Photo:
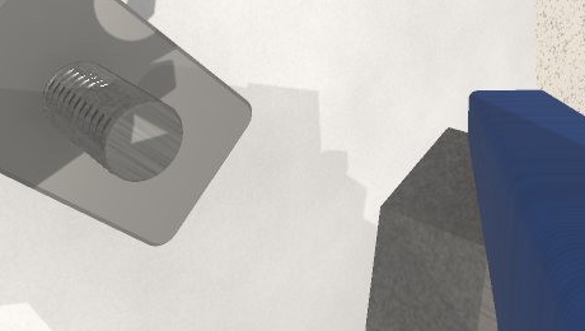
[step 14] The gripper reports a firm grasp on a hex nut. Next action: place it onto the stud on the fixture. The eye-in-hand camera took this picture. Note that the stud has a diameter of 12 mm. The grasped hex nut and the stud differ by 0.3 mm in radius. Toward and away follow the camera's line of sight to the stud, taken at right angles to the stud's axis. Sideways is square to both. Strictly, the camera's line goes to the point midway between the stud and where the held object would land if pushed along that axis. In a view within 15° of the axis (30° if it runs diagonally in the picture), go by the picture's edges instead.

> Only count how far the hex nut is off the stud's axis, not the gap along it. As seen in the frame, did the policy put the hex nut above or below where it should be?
Above
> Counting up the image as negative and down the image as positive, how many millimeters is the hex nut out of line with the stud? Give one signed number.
-7.2 mm
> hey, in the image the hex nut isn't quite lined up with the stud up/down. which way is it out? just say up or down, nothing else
up
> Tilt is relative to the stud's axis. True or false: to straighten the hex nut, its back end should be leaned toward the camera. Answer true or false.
true
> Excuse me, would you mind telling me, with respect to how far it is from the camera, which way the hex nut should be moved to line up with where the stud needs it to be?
Nearer the camera
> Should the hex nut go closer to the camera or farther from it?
Closer
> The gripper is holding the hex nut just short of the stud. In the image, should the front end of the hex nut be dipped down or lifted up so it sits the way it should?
up
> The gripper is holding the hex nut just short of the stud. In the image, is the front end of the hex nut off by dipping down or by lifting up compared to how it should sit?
down
